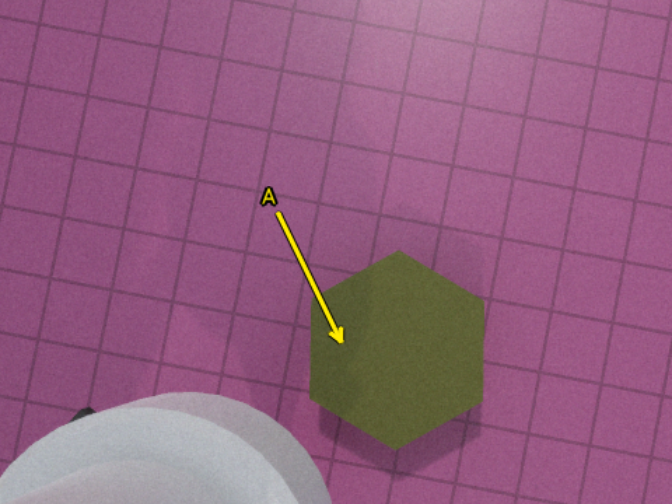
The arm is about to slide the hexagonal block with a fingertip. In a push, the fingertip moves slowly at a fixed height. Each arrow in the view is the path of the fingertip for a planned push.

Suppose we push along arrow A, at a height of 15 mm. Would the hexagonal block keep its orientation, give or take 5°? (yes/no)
no
